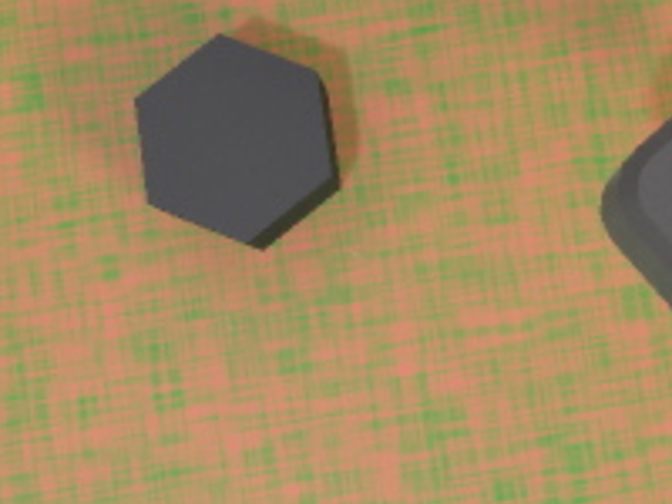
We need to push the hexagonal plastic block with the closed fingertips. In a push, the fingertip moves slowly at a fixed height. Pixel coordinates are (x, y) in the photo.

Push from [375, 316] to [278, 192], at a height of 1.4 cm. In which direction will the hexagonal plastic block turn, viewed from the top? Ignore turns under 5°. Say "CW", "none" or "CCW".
none
